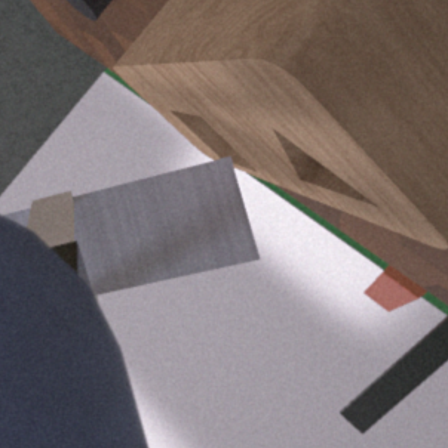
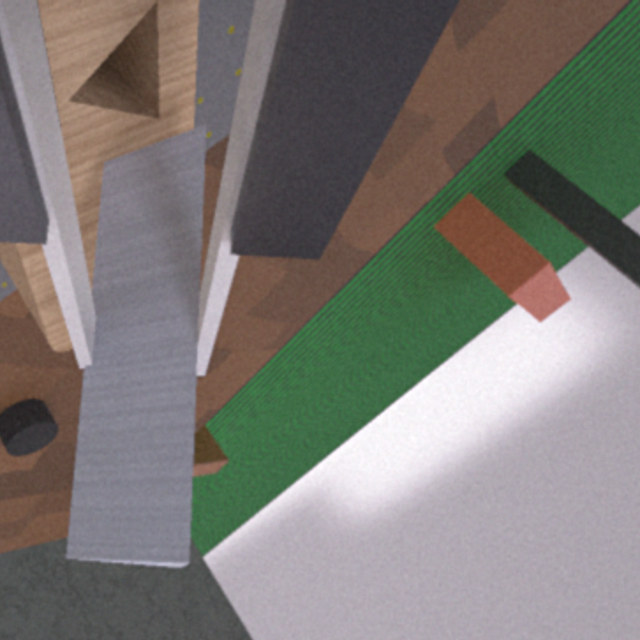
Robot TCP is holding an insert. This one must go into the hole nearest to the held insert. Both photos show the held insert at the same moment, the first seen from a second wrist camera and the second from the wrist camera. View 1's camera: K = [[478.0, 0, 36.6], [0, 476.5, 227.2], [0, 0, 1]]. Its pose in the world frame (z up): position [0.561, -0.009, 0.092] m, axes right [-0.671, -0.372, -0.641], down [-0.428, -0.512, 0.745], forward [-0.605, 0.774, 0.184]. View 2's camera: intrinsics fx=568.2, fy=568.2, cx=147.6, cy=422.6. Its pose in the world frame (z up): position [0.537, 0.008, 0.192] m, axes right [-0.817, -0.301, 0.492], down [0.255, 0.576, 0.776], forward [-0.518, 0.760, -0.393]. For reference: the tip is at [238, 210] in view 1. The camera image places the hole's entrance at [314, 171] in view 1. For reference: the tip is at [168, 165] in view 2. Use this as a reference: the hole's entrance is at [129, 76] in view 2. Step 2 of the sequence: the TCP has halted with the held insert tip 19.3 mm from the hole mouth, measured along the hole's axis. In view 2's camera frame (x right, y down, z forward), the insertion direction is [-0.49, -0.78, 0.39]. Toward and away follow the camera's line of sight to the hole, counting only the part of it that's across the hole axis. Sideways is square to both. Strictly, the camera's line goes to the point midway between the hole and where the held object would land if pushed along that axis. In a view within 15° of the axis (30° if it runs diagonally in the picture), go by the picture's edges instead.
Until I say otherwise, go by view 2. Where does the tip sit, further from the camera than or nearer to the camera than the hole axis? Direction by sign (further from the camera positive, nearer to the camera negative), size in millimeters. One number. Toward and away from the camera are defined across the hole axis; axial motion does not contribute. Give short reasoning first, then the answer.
View 2: tip at [168, 165], hole at [129, 76]
View 1: tip at [238, 210], hole at [314, 171]
Let g be the gap along the axis, d the offset away from view 2's camera, and s the offset to the right in view 2
s ≈ -7.5 mm
In view 2 it looks 22.6 mm out along the axis: 0.66 g + 0.75 d + 0.02 s = 22.6
In view 1 it looks 21.9 mm out along the axis: 0.97 g + 0.24 d + 0.01 s = 21.9
Solving: g = 19.4 mm, d = 13.3 mm
=> 13.3
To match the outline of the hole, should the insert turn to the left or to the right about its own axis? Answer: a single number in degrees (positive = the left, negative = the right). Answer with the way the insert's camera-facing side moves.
0
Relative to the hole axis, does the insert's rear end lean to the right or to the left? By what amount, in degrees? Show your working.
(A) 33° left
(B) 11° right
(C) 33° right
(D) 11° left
Tip at [168, 165]
50 mm back along its center line: [158, 328]
If it were straight, that would be at [270, 286]
The difference has a component of 110.3 px to the left
At about 4.02 px/mm, that's 110.3 / 4.02 = 27.4 mm
Its rear end leans asin(27.4 / 50) = 33° that way, so its tip points to the right
=> A
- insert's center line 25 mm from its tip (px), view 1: [158, 230]
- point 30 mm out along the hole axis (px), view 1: [235, 251]
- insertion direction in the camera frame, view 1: [0.64, -0.74, -0.18]
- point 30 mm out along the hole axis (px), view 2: [186, 141]
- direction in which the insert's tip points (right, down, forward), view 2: [0.06, -0.96, 0.27]
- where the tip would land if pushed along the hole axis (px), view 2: [135, 126]
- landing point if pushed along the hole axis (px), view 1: [284, 163]
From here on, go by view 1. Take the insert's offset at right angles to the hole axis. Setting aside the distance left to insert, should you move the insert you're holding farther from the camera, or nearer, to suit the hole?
Nearer
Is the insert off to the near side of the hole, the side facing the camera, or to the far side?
far
